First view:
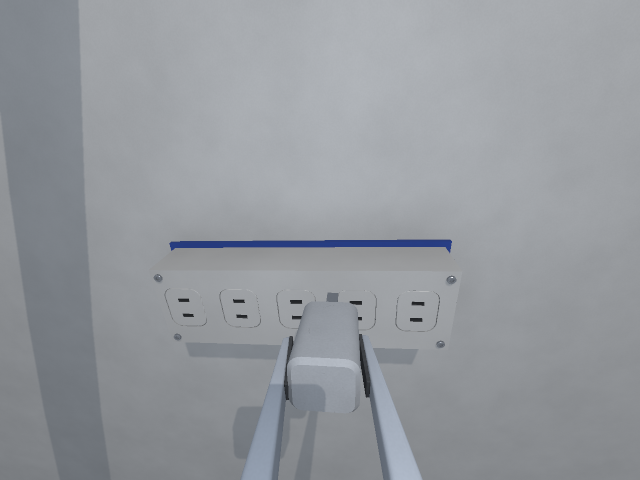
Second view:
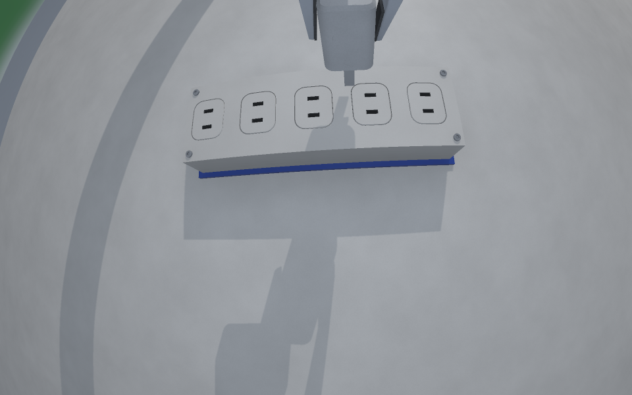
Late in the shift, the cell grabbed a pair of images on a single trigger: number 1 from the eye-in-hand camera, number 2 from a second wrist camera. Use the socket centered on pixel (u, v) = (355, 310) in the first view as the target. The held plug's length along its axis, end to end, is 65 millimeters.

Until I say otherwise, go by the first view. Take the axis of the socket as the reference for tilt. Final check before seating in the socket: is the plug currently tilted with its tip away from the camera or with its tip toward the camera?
It is tilted with its tip 8.3° away from the camera.

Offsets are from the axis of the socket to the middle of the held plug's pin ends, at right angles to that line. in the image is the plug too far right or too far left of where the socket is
too far left

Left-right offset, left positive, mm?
14.0 mm

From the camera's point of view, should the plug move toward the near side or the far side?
Toward the far side.
